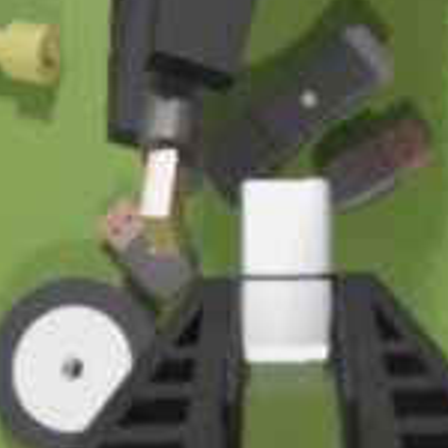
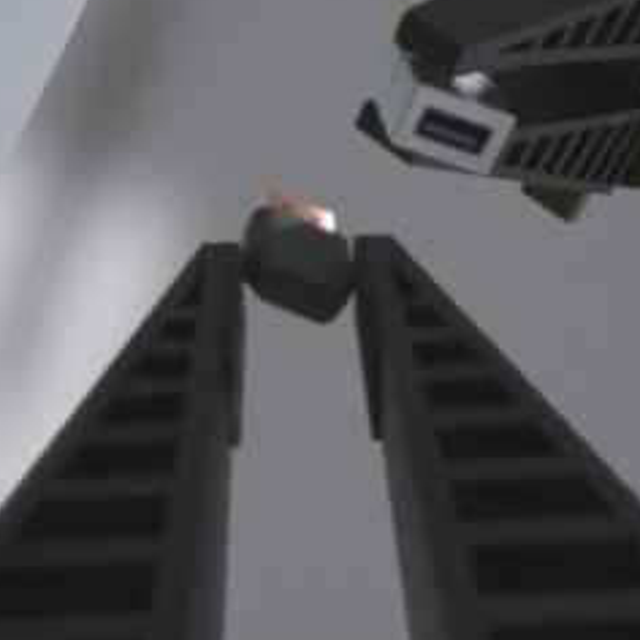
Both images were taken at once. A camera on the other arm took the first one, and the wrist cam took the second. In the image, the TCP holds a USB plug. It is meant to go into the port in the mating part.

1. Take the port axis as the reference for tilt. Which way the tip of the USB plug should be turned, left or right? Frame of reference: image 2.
It should be turned to the left.
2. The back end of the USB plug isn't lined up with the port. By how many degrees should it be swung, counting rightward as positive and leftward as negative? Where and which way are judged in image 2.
+2°
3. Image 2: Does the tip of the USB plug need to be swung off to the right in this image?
No.
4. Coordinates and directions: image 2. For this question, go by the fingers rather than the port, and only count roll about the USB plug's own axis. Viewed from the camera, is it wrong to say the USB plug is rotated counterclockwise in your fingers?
Yes
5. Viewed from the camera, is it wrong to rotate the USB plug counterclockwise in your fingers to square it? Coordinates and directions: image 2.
No
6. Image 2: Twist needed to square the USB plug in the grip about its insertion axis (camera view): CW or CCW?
CCW
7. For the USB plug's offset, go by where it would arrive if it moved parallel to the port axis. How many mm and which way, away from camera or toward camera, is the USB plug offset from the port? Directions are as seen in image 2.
1.4 mm away from the camera.
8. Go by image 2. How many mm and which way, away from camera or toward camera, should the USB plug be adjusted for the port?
1.4 mm toward the camera.
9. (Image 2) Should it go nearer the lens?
Yes
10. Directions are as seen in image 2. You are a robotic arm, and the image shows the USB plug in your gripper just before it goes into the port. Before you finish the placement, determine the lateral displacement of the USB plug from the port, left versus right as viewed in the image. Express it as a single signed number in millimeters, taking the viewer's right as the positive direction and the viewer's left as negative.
-29.5 mm
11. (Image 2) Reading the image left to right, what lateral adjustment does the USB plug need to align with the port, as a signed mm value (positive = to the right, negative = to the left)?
+29.5 mm
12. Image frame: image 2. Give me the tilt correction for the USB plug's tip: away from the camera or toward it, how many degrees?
Toward the camera, 8°
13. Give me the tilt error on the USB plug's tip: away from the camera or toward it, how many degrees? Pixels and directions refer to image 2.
Away from the camera, 8°
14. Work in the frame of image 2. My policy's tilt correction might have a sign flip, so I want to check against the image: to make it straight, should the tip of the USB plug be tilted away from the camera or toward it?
The tip should be tilted toward the camera.
